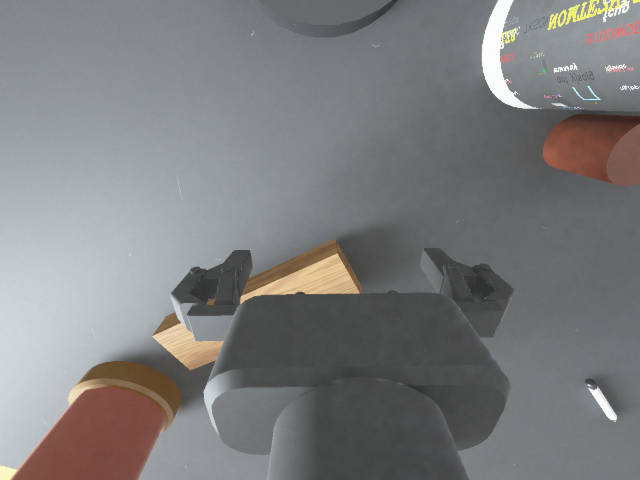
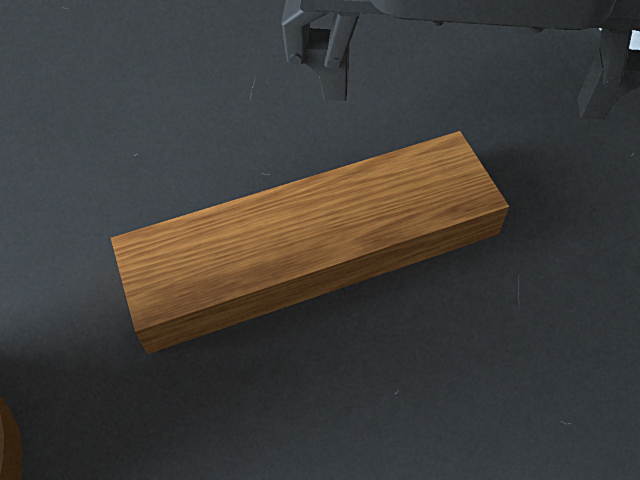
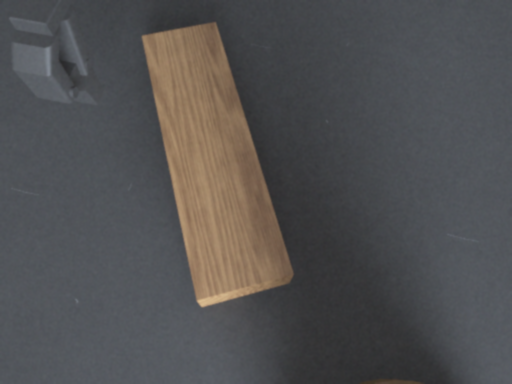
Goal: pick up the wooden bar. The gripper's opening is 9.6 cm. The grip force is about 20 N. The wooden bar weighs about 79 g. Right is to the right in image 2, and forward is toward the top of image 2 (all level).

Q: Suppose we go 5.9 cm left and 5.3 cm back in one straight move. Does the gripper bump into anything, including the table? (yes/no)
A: no
